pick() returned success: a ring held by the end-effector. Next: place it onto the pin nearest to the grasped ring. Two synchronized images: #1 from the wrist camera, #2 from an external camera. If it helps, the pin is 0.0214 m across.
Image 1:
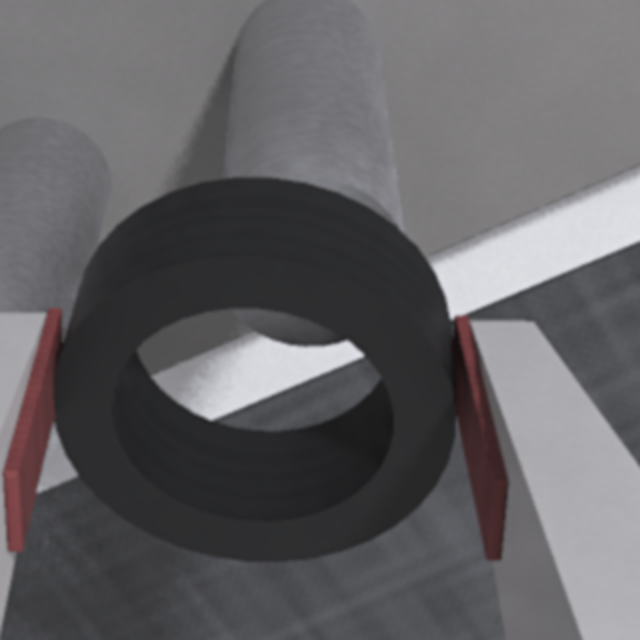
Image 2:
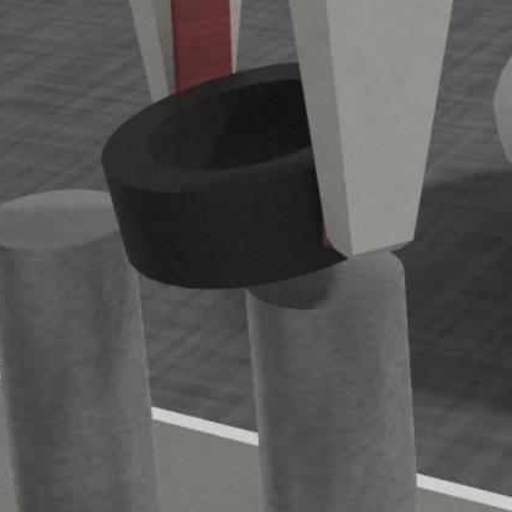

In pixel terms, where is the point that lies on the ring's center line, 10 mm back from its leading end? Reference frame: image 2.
(258, 149)
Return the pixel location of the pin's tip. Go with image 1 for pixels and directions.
(311, 265)
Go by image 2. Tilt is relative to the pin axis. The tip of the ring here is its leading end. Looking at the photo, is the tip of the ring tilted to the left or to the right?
To the right.
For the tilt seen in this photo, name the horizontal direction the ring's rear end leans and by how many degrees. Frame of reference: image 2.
Left, 8°
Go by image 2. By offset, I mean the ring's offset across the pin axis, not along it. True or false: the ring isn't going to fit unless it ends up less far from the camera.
True
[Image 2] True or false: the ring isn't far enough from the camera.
False
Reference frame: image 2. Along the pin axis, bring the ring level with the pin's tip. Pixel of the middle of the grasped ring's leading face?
(278, 269)
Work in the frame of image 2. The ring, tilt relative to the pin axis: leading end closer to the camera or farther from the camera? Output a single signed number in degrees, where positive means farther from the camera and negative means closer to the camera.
1
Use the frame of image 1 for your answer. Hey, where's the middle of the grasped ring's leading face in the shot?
(262, 332)
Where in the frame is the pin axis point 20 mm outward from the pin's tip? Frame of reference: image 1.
(312, 363)
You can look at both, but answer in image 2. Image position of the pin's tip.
(324, 274)
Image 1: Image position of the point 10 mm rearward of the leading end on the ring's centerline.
(255, 394)
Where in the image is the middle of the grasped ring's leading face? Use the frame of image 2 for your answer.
(274, 216)
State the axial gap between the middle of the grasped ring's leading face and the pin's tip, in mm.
8 mm
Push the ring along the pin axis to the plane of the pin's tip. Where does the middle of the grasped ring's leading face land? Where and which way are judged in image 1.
(263, 296)
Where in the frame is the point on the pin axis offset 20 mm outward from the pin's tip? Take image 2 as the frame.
(314, 136)
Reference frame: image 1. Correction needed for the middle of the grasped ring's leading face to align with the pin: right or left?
Right
